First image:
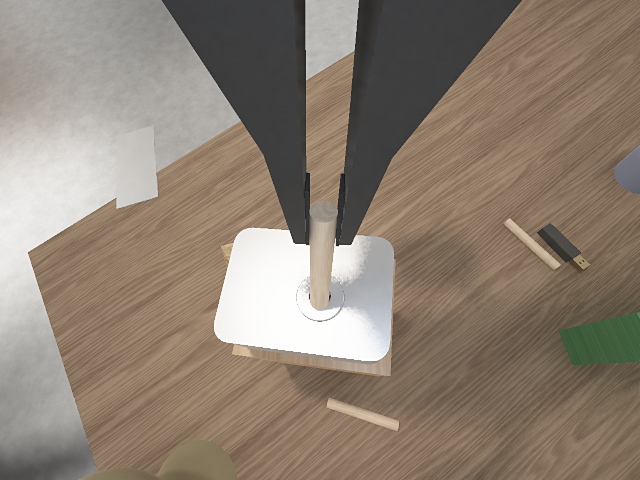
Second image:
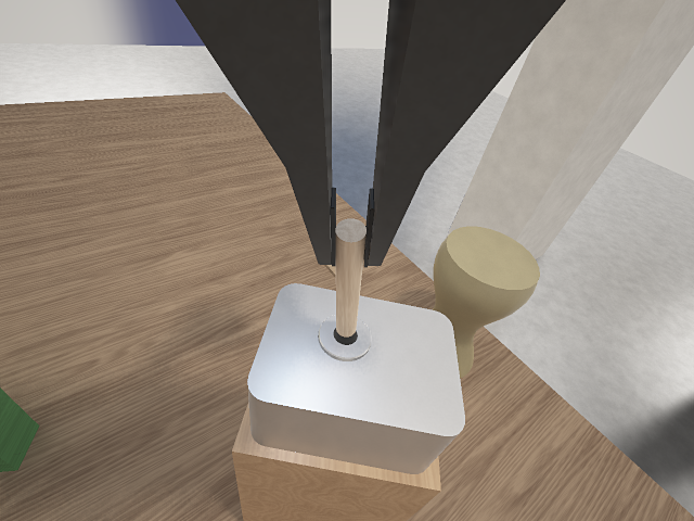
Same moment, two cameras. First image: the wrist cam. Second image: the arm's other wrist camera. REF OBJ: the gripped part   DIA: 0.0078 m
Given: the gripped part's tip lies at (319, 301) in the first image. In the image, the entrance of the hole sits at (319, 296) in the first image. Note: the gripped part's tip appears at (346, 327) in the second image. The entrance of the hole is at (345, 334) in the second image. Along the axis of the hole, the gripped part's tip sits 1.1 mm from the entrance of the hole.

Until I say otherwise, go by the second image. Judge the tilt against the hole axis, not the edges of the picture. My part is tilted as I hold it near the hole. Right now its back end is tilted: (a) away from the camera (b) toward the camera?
b
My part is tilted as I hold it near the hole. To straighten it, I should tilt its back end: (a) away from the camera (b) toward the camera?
a
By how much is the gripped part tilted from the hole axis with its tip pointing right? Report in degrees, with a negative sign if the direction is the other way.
5
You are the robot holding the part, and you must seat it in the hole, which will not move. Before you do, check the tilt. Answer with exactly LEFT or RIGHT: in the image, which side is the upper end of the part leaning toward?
LEFT
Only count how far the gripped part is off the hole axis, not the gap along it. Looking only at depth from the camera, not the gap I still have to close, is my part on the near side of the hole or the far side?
It's on the far side.
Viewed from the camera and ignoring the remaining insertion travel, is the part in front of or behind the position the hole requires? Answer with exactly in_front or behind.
behind
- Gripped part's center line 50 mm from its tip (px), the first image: (322, 230)
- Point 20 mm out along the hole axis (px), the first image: (313, 283)
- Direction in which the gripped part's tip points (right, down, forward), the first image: [-0.02, 0.58, 0.82]
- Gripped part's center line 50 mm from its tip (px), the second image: (350, 250)
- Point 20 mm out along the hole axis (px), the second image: (354, 300)
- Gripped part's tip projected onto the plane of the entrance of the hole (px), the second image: (345, 329)
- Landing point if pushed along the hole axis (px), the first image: (319, 301)
